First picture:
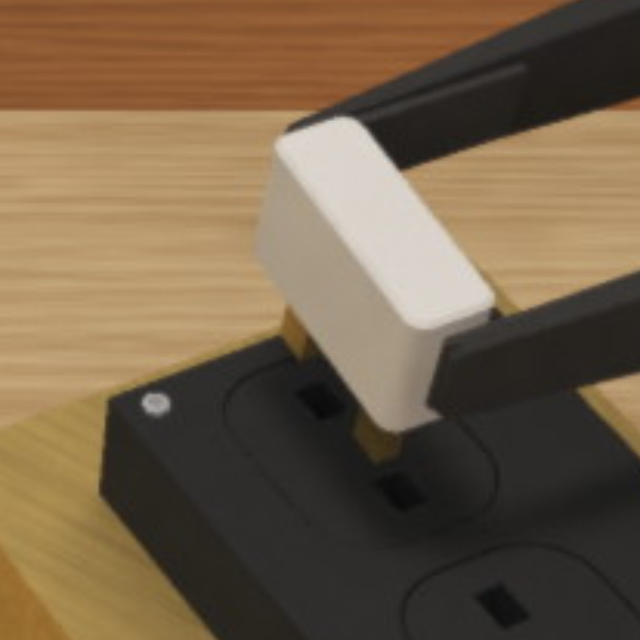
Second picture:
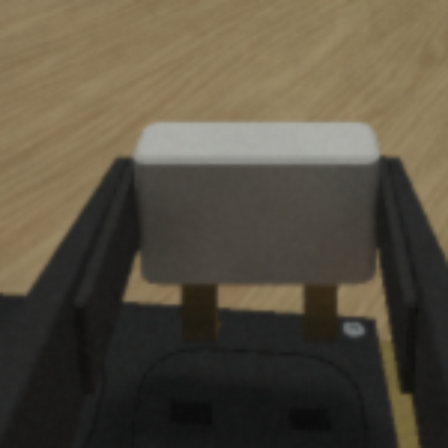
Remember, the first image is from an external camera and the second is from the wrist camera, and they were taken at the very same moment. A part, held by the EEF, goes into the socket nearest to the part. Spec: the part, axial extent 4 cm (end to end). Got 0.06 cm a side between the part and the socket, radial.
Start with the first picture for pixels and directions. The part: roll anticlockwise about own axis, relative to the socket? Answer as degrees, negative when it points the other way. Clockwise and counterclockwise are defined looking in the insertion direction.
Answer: -2
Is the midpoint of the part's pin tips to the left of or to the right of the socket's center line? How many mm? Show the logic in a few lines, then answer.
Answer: Lower end at (337, 395), socket at (360, 444)
Gap along the axis ≈ 12.9 mm
Pushed straight in, it lands at (327, 454)
Its miss has a component of 30.3 px to the left
Scale that way ≈ 6.5 px/mm
Offset = 30.3 / 6.5 = 4.7 mm
Final answer: 4.7 mm left
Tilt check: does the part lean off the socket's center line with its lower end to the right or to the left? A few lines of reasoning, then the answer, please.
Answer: Lower end at (337, 395)
30 mm back along its center line: (371, 264)
If it were straight, that would be at (361, 250)
The difference has a component of 12.5 px to the right
At about 6.91 px/mm, that's 12.5 / 6.91 = 1.8 mm
Its top leans asin(1.8 / 30) = 3° that way, so its lower end points to the left
Final answer: Left
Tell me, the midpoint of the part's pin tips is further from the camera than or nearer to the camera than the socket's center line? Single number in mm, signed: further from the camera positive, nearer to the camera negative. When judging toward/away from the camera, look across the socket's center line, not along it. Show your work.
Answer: The first picture: lower end at (337, 395), socket at (360, 444)
The second picture: lower end at (260, 335), socket at (251, 414)
Let g be the gap along the axis, d the offset away from the first picture's camera, and s the offset to the right in the first picture
s ≈ -4.7 mm
In the first picture it looks 6.8 mm out along the axis: 0.71 g + 0.7 d = 6.8
In the second picture it looks 13.3 mm out along the axis: 0.72 g - 0.41 d - 0.55 s = 13.3
Solving: g = 12.9 mm, d = -3.4 mm
Final answer: -3.4
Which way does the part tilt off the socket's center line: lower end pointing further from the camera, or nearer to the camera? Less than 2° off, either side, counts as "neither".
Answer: Further
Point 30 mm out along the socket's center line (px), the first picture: (384, 304)
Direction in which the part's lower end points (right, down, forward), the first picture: [-0.06, 0.65, 0.76]
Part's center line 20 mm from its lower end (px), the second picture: (259, 242)
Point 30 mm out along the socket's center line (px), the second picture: (266, 276)
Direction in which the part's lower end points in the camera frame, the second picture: [0.00, 0.95, 0.31]
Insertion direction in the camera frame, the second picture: [-0.10, 0.94, 0.32]
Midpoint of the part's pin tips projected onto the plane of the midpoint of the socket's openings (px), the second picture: (254, 391)
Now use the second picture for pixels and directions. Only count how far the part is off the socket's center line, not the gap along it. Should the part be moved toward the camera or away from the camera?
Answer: toward the camera
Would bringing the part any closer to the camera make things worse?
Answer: No
